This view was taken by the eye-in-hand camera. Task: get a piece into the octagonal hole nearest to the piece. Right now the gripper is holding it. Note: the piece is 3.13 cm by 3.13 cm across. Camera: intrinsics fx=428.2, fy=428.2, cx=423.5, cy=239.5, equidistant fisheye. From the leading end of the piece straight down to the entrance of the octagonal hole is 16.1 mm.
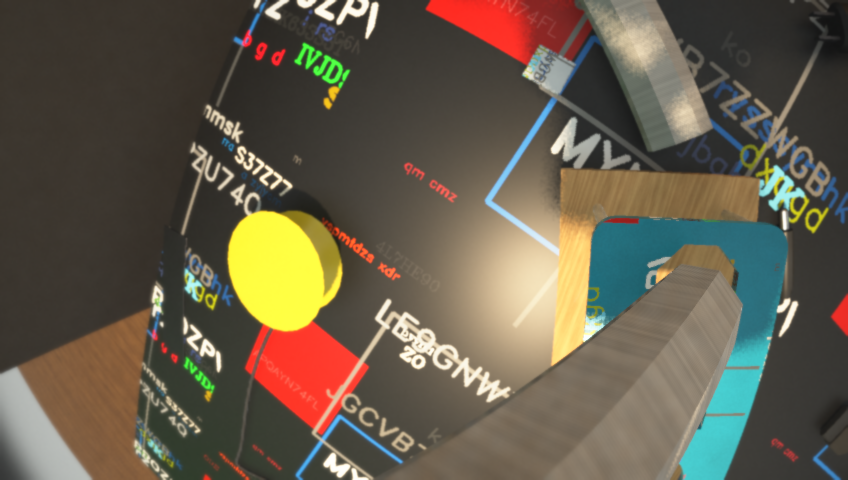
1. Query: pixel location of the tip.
[693, 314]
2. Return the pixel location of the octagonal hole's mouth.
[696, 289]
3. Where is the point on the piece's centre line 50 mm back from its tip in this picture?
[639, 385]
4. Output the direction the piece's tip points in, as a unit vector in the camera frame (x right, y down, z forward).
[0.74, -0.17, 0.65]
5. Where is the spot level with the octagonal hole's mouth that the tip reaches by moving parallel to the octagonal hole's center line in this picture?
[682, 297]
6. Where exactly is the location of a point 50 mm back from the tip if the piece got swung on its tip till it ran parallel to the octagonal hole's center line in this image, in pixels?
[743, 401]
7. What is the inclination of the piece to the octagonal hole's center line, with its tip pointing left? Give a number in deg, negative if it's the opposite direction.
-29
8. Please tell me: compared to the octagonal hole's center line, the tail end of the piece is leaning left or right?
Left
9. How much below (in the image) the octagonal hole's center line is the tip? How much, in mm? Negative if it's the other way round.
+3
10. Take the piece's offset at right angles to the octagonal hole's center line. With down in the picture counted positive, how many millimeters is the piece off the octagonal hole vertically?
3 mm
